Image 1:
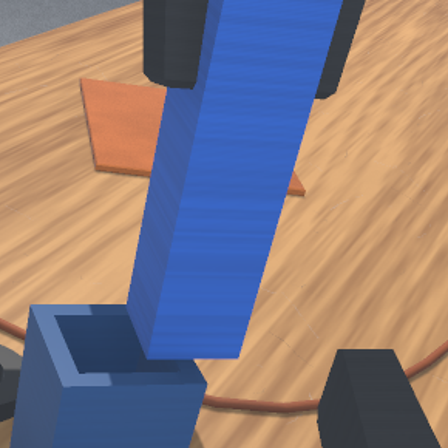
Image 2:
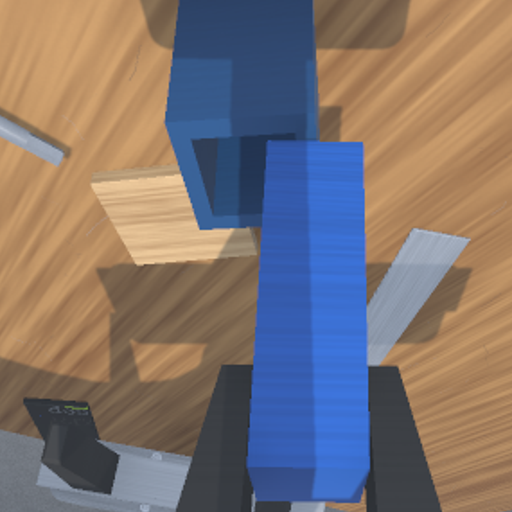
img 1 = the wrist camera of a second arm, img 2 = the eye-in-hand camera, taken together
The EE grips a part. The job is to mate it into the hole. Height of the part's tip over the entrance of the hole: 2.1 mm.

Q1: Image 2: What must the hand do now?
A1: Twist the part 4 degrees counterclockwise, as seen from its tail end. Shift the part 0.0145 m left and 0.0023 m farther from the camera. Then slide it straight in.
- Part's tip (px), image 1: (180, 332)
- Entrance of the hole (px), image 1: (115, 342)
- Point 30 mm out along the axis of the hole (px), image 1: (143, 212)
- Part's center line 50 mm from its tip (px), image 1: (235, 103)
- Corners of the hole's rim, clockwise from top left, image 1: (53, 314), (149, 314), (181, 371), (78, 373)
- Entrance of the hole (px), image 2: (250, 178)
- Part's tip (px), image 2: (314, 178)
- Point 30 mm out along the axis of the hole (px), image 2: (247, 284)
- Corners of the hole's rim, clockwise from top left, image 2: (190, 139), (295, 132), (303, 211), (213, 216)
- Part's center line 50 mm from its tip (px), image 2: (310, 374)
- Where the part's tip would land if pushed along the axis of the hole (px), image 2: (314, 172)
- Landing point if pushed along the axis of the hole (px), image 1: (178, 340)

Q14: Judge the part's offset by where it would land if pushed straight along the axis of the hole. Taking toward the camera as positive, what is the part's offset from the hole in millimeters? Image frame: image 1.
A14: -6.7 mm
